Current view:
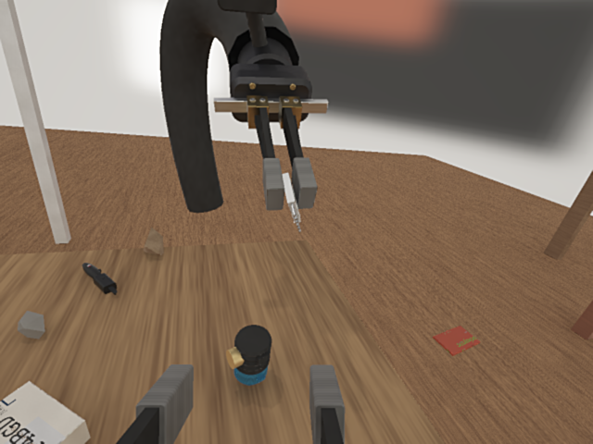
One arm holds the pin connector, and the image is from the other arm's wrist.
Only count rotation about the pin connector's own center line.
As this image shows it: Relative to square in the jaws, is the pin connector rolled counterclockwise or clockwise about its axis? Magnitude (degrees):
17° counterclockwise
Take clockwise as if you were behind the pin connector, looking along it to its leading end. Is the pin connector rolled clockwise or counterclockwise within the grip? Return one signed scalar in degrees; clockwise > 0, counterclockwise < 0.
17
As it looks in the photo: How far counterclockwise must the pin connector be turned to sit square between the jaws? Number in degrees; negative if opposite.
-17
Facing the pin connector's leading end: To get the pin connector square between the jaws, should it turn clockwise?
yes
